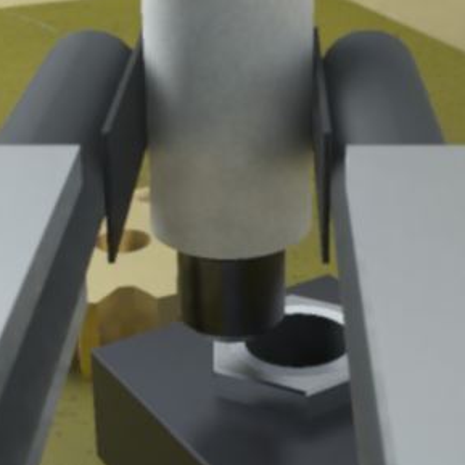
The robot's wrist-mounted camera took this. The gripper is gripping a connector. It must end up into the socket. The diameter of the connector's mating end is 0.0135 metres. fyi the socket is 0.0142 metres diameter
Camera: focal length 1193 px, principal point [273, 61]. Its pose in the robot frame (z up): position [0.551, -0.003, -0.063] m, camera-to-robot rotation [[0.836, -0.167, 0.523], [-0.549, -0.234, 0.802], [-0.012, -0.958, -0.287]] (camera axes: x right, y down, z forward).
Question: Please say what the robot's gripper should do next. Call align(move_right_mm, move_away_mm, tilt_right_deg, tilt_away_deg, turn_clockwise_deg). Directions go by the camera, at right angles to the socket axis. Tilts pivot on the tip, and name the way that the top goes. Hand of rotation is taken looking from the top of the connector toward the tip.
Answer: align(8.4, 3.4, -1, 1, 0)

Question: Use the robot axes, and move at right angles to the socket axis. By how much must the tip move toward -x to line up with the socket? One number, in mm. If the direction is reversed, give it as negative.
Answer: -9.0

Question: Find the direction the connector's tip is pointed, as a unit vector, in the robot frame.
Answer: [0.00, 0.02, -1.00]

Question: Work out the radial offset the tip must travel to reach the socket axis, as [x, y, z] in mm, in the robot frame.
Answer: [9.0, -1.6, 0.0]

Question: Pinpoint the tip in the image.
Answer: [232, 323]

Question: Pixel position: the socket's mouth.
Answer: [298, 339]

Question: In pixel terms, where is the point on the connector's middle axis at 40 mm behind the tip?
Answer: [228, 17]

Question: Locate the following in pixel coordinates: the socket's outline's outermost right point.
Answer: [352, 338]

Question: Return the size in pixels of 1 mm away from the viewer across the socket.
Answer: 3.9

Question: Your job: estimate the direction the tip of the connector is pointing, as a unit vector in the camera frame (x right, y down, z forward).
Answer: [0.00, 0.95, 0.30]

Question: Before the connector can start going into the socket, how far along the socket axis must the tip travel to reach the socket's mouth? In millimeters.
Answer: 4.4 mm

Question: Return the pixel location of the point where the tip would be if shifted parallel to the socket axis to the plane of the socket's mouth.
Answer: [232, 354]

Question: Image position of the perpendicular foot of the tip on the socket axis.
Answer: [298, 309]
